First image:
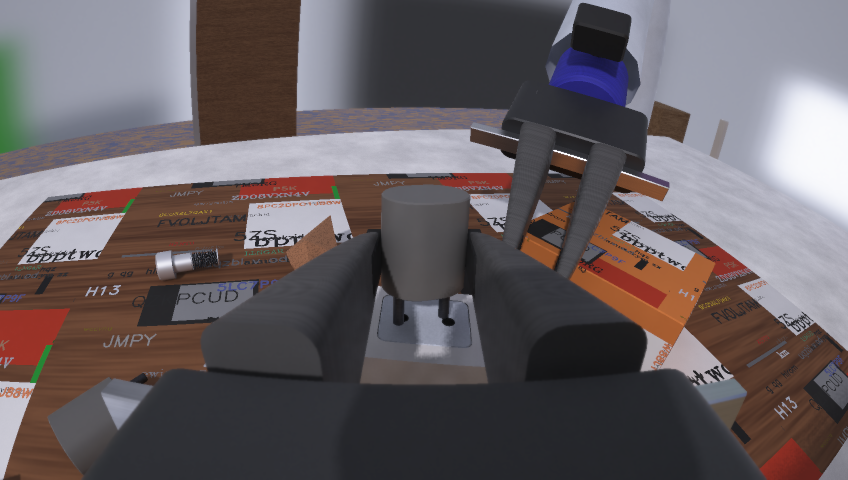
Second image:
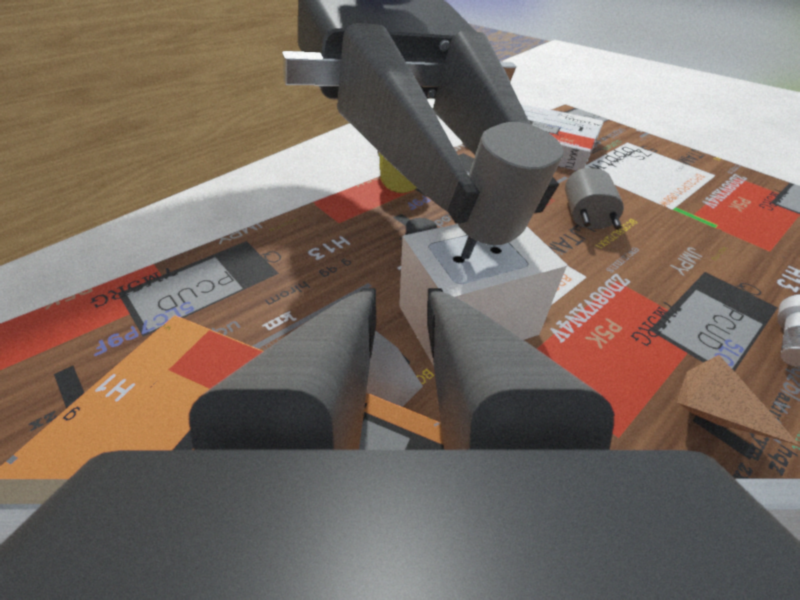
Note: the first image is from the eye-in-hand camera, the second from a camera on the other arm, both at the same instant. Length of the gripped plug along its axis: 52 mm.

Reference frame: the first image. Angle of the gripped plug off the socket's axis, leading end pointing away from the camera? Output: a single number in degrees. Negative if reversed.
-9

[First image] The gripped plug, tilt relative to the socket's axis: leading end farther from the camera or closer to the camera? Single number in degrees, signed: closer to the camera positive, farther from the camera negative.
9

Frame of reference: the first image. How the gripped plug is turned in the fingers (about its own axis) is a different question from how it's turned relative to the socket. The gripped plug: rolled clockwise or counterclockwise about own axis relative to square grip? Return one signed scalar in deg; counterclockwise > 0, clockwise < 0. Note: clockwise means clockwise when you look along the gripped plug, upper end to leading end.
20

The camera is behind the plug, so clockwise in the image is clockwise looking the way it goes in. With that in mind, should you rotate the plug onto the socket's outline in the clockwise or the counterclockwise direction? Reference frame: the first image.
Rotate it in the clockwise direction.

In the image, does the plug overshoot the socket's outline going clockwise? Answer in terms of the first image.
No.

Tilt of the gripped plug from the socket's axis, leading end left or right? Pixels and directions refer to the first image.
Right

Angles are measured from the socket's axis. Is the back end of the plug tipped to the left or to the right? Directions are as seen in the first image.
left

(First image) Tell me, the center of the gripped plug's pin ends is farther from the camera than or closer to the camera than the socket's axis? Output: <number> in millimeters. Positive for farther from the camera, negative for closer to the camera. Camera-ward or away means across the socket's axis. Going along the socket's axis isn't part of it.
-2.3

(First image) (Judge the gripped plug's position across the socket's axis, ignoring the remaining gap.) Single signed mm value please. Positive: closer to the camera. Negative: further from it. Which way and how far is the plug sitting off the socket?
2.3
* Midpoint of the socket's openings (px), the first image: [425, 319]
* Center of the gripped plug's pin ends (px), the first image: [421, 320]
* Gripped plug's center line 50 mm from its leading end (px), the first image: [426, 198]
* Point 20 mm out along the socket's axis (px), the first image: [430, 280]
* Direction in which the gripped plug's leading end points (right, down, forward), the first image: [-0.04, 0.94, 0.35]
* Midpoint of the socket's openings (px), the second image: [477, 254]
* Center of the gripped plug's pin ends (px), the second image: [479, 248]
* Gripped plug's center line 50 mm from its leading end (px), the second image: [521, 148]
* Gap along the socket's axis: 1.5 mm
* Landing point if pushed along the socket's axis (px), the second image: [478, 251]
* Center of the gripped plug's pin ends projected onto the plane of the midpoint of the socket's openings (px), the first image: [420, 322]

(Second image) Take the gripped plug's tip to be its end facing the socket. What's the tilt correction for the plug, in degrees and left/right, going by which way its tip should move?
8° right

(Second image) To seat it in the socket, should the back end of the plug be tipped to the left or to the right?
left
